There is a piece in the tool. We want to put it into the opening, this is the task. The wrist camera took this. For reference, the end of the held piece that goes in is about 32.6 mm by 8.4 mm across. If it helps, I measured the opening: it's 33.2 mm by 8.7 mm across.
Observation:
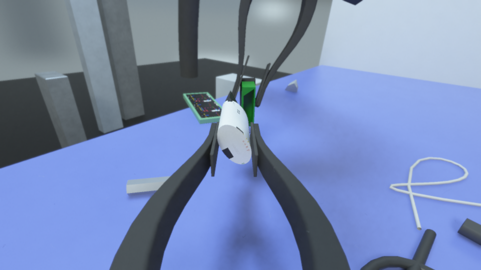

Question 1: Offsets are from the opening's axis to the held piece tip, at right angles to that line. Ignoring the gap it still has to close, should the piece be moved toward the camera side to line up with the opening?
No
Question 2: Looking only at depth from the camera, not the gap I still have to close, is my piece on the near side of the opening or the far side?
It's on the near side.
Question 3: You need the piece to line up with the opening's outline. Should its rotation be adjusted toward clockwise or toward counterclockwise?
It should be adjusted toward clockwise.
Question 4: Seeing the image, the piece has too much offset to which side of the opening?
The left
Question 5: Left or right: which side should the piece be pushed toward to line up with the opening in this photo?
right
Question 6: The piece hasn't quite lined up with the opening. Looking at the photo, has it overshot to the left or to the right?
It has overshot to the left.
